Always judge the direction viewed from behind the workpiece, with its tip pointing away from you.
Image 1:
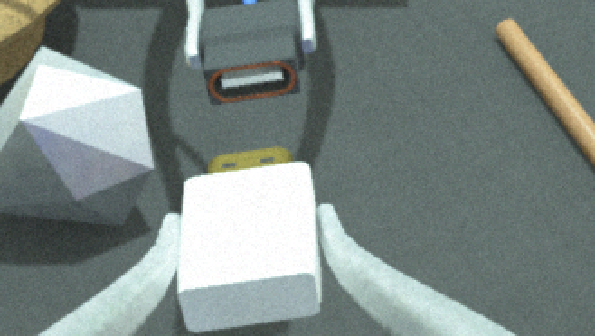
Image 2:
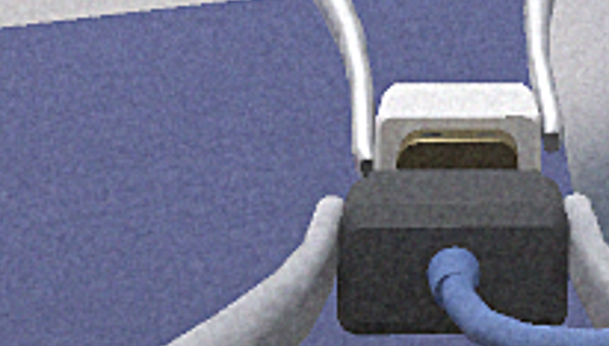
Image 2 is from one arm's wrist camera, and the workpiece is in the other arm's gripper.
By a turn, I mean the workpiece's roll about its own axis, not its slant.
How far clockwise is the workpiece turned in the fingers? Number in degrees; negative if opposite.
-8
